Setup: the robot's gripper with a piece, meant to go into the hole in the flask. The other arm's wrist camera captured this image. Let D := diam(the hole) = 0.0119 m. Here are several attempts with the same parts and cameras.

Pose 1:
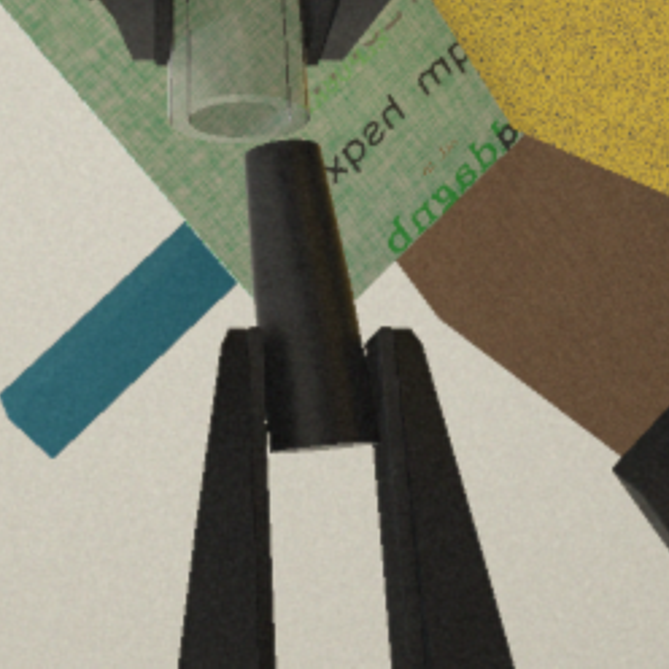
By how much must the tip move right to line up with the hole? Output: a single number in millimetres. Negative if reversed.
-5
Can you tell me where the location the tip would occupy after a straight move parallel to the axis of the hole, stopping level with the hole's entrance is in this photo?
x=281, y=135

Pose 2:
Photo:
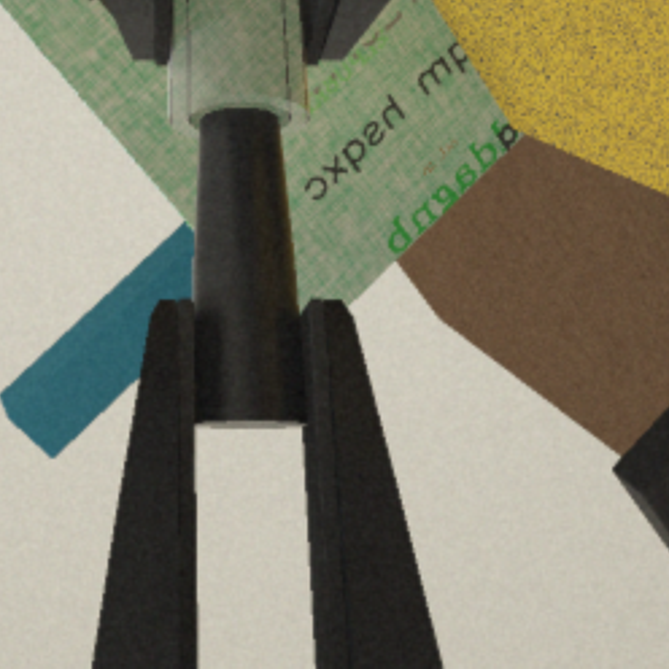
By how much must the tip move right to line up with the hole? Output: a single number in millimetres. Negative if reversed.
0
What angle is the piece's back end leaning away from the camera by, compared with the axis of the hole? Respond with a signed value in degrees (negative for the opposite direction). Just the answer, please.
0
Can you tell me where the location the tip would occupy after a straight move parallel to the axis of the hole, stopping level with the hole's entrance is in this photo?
x=239, y=120

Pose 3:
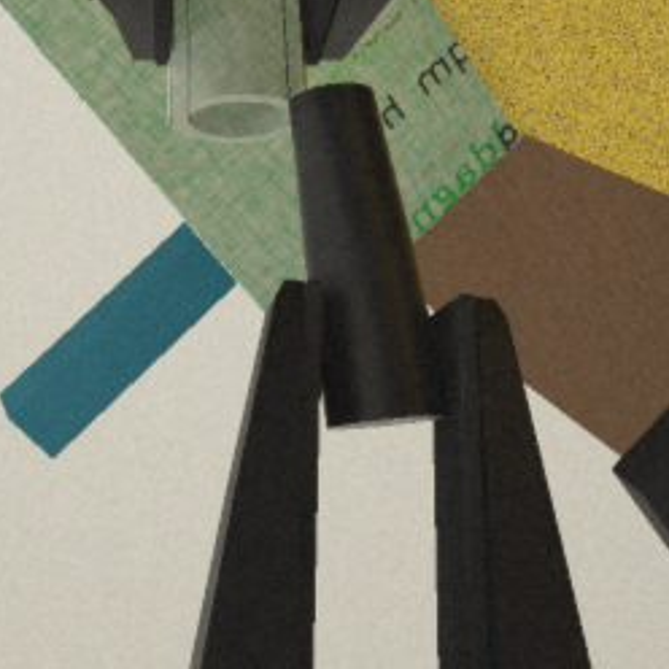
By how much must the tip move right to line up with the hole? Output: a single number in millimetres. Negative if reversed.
-10
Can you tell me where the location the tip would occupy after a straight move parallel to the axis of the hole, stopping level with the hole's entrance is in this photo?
x=330, y=94
